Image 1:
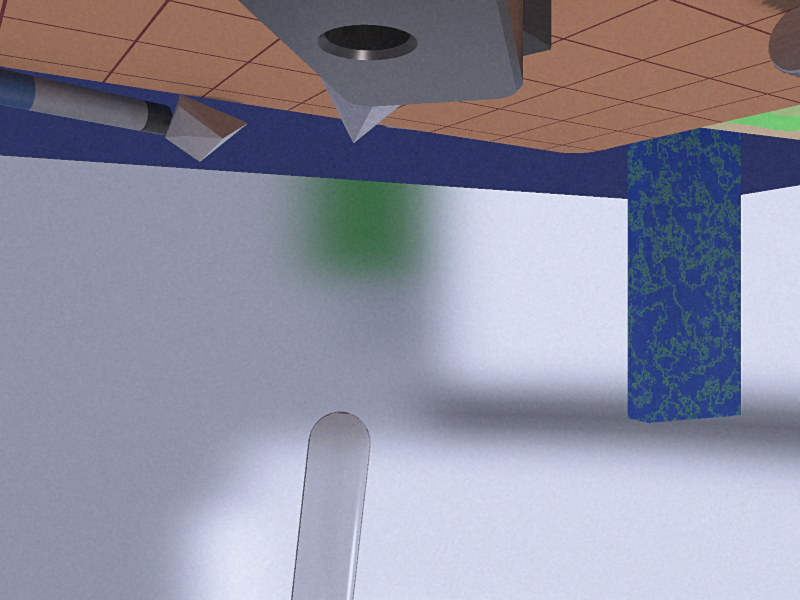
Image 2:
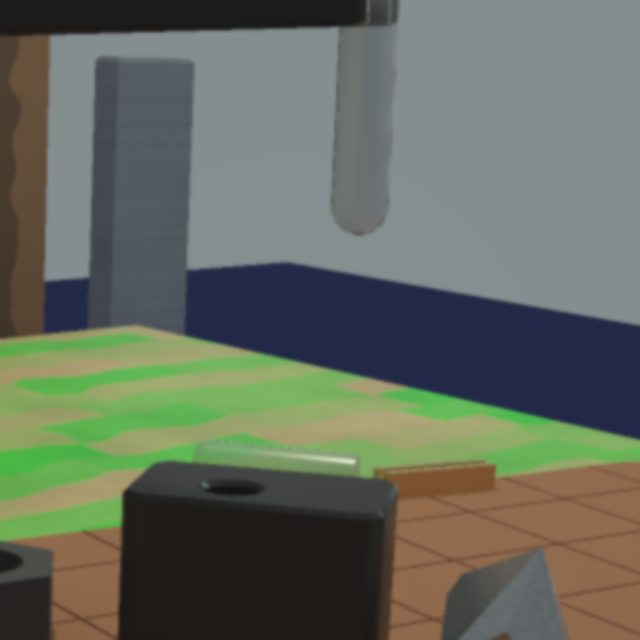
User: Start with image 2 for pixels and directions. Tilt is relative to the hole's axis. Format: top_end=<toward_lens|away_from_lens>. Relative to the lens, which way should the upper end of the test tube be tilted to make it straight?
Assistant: top_end=away_from_lens
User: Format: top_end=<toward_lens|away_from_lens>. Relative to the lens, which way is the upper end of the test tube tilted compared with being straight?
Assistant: top_end=toward_lens
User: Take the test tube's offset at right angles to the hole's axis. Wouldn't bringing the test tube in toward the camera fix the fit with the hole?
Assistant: No
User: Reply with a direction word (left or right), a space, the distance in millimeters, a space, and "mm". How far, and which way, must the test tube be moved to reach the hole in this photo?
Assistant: left 24.0 mm
